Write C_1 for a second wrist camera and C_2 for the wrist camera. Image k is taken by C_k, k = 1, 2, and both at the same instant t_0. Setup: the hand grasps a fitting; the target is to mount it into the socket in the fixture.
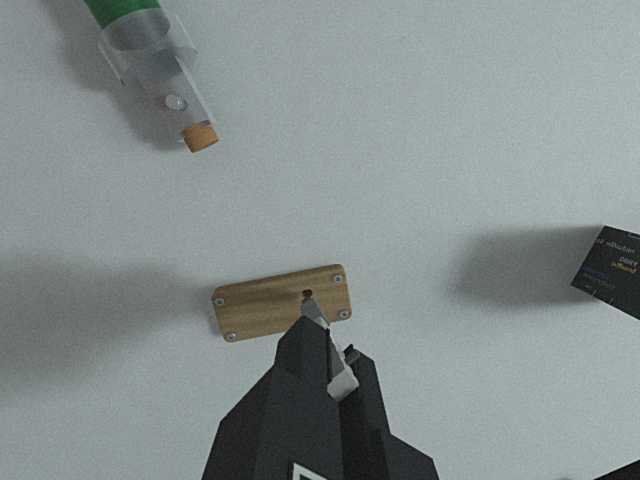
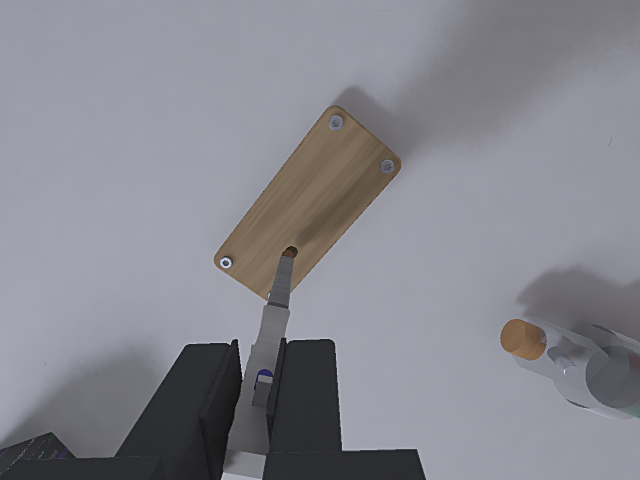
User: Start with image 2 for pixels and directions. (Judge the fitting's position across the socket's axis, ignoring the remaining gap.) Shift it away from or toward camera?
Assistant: Away
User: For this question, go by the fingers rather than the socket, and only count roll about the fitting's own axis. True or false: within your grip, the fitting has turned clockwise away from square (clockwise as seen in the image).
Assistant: True
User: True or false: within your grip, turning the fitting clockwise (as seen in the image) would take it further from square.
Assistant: True
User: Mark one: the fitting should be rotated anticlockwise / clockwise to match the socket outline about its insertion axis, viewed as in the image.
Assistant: clockwise
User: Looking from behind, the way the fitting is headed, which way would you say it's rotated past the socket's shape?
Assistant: Counterclockwise.
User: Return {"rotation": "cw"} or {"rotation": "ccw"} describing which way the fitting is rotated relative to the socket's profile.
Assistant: {"rotation": "ccw"}
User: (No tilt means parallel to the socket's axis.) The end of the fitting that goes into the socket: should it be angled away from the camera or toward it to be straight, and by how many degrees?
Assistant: Away from the camera, 9°
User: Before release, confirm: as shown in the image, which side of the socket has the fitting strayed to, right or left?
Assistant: Left
